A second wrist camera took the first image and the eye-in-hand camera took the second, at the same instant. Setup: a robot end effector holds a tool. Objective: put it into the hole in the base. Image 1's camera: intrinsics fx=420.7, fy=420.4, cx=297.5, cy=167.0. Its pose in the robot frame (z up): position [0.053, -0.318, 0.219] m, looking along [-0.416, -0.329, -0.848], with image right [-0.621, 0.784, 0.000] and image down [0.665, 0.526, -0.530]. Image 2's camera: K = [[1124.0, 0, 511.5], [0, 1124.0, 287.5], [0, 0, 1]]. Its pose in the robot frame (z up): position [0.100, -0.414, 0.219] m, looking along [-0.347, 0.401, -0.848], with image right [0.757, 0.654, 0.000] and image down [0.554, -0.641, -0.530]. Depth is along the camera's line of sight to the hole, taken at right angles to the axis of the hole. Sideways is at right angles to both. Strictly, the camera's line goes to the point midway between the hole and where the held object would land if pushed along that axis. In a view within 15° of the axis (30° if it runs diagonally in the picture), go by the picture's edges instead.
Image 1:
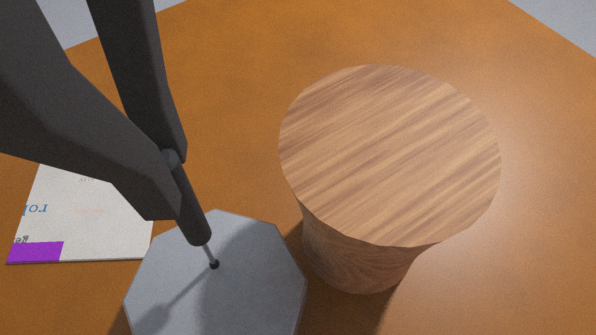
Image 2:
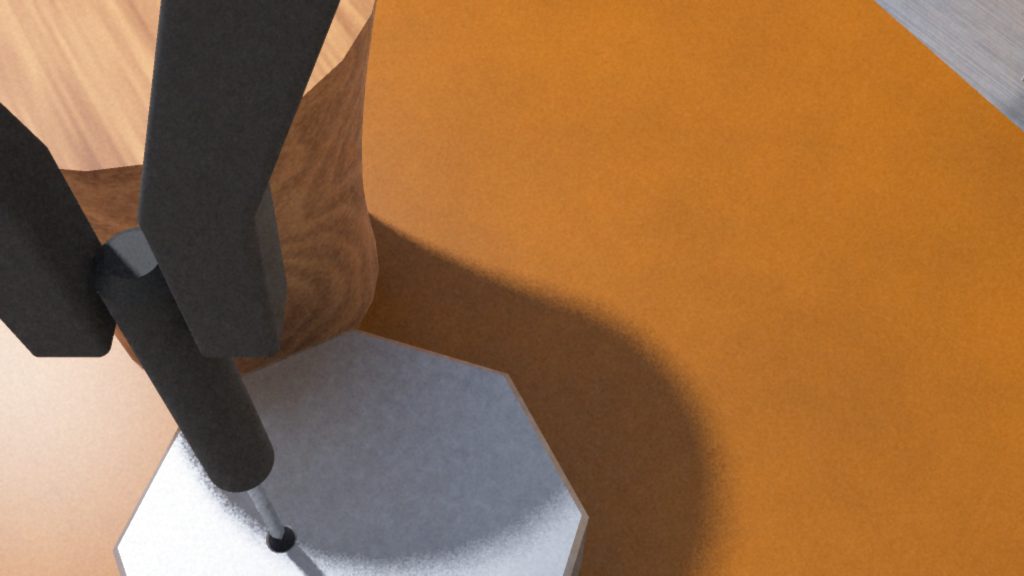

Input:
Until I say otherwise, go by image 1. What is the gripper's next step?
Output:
It's lined up and straight, so guide it straight in.
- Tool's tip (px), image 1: (214, 263)
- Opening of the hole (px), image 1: (214, 264)
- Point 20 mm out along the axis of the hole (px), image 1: (206, 248)
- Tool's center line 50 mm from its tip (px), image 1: (190, 217)
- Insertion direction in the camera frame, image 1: [0.00, 0.53, 0.85]
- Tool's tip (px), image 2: (281, 538)
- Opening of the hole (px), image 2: (281, 538)
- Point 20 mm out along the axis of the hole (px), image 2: (259, 496)
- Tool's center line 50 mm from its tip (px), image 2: (217, 416)
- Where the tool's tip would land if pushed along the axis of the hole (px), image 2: (281, 538)
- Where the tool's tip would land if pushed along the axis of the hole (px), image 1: (214, 263)
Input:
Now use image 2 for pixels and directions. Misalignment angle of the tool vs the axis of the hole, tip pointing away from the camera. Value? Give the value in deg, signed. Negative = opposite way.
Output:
0
